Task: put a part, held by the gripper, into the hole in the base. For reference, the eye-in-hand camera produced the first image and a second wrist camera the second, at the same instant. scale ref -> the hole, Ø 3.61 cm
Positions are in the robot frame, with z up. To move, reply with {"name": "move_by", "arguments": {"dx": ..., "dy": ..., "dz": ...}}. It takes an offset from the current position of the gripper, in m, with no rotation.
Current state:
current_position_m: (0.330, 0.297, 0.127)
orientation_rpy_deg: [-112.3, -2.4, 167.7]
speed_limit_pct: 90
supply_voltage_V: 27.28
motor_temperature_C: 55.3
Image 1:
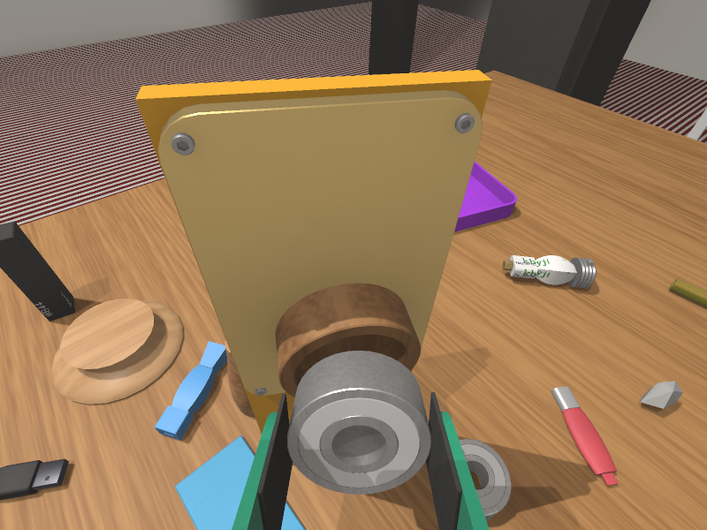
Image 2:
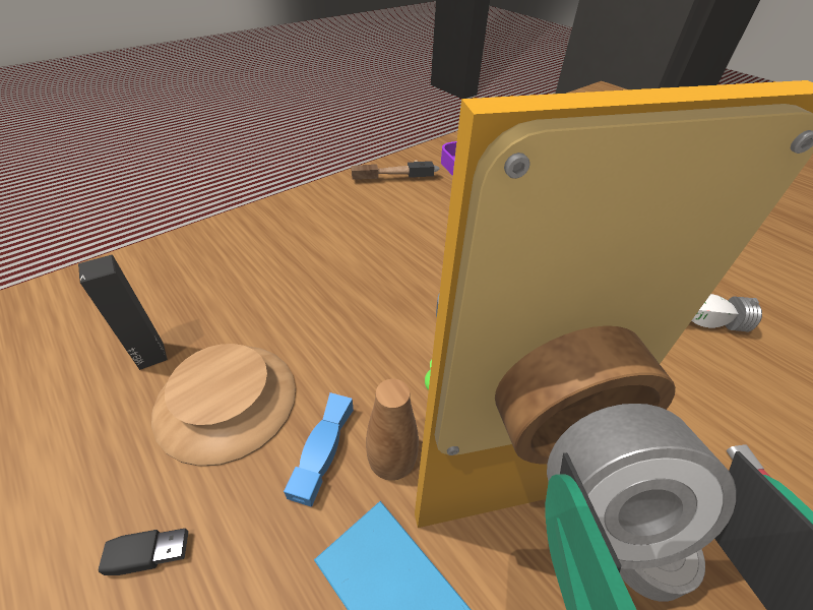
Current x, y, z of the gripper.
(0.330, 0.297, 0.127)
